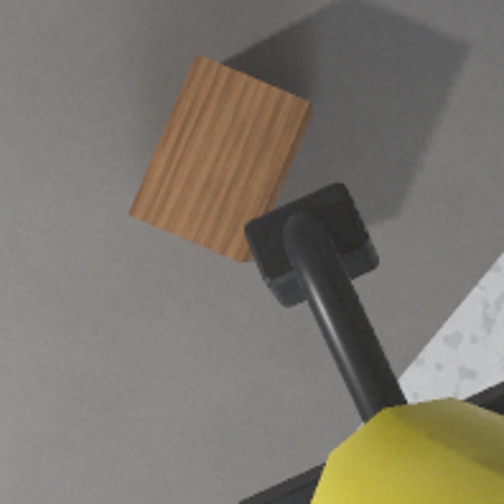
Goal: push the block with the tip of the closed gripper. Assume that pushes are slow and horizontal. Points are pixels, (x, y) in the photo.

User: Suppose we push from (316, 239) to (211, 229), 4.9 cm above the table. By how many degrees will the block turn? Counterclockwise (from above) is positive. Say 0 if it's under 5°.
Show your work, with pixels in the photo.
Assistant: In the photo, it goes mostly left.
The center of mass is at (224, 161).
The push's line passes below the center of mass.
Pushing left, below the center of mass, turns it clockwise.
Answer: -31
